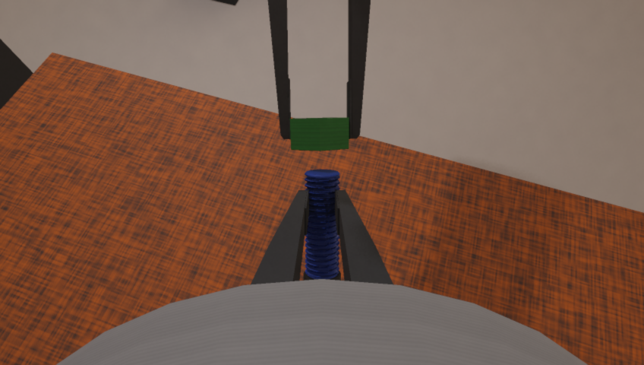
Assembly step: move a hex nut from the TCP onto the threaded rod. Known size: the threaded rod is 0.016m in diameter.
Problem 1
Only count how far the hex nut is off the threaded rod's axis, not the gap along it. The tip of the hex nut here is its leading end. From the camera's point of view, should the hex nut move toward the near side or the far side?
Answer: Toward the near side.

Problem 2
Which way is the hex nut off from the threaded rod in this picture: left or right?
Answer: left

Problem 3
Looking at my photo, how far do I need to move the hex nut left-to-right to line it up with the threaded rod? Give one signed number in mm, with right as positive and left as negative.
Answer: +0.9 mm

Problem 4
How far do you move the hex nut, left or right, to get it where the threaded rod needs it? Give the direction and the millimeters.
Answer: 0.9 mm right

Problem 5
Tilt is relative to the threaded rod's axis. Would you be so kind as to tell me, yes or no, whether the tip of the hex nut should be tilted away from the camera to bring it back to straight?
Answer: Yes

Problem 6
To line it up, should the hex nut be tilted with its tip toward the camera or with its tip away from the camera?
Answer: Tilt it 2° with its tip away from the camera.

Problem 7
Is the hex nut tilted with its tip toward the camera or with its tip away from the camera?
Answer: It's tilted 2° with its tip toward the camera.
